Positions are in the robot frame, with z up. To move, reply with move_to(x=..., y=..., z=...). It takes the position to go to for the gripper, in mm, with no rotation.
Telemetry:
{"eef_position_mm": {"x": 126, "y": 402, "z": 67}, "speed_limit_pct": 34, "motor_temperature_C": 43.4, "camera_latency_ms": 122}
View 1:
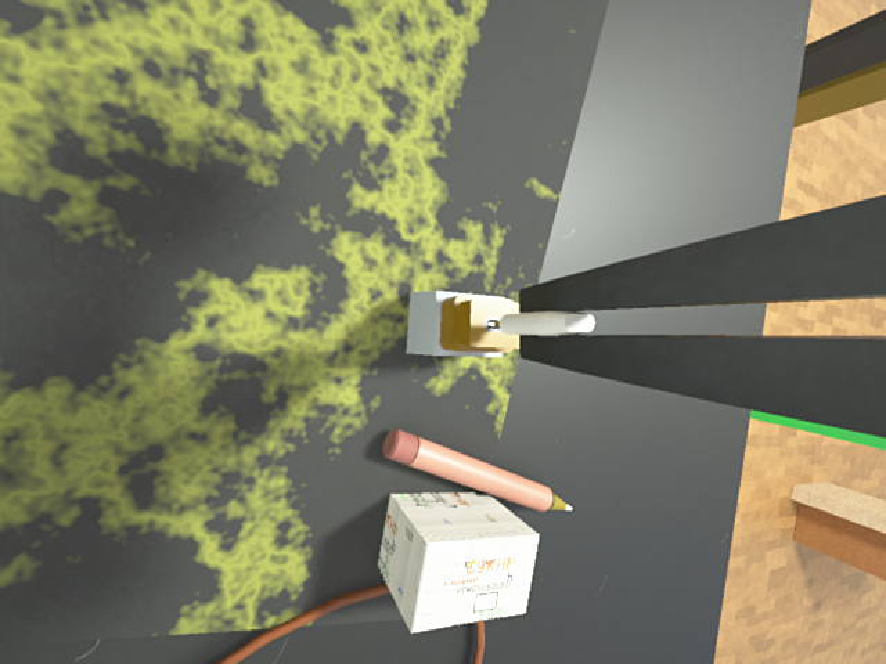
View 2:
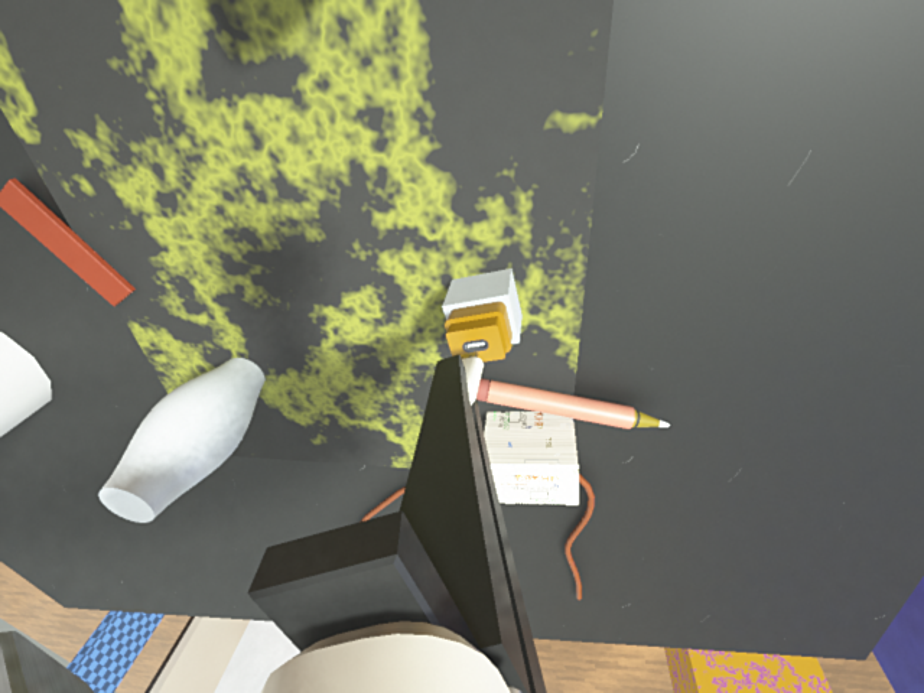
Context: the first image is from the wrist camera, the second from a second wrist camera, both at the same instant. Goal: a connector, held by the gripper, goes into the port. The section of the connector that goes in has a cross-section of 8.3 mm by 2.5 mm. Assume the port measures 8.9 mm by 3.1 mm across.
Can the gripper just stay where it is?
move_to(x=126, y=402, z=67)

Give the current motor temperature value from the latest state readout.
43.4 C
